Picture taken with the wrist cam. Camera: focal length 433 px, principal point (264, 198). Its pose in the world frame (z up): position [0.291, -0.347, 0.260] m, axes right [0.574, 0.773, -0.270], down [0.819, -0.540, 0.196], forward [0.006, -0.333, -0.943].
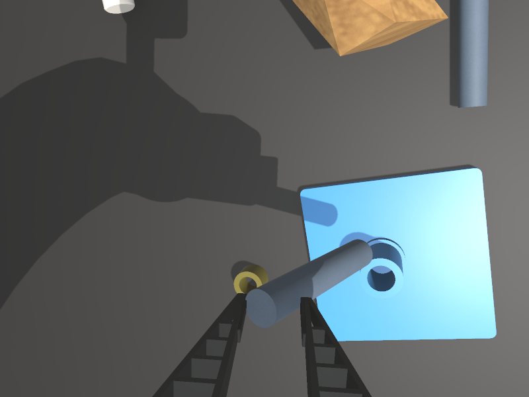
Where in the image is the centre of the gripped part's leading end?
(359, 253)

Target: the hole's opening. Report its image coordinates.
(381, 278)

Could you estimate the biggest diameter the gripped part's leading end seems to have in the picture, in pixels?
29 px

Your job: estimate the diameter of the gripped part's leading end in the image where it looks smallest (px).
25 px

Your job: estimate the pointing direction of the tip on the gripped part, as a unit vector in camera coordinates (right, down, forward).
[0.60, -0.14, 0.79]

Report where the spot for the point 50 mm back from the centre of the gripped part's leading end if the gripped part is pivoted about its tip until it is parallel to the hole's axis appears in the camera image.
(351, 294)

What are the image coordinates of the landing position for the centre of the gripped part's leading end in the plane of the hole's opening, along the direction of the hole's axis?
(361, 244)

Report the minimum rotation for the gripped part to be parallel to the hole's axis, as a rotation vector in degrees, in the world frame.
[-16, 14, 0]

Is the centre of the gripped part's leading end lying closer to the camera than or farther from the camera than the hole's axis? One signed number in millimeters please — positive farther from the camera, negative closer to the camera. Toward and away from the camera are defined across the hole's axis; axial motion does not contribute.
-17.3

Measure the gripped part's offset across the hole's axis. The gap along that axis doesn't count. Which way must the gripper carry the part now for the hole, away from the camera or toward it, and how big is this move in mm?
Away from the camera, 17.3 mm.

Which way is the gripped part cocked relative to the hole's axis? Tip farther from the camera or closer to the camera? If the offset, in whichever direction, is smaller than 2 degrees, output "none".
none

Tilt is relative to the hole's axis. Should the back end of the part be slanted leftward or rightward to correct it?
It should be slanted rightward.

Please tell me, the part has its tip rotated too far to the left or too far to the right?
Too far to the right.

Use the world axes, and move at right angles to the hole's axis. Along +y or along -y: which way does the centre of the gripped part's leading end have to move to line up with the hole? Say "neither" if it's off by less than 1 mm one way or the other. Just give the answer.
-y

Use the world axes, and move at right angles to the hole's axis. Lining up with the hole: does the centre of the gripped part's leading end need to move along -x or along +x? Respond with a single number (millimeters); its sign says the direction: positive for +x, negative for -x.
21.0

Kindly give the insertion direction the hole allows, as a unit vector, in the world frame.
[0.00, 0.00, -1.00]

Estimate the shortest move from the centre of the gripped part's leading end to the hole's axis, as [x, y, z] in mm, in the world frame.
[21.0, -1.8, 0.0]
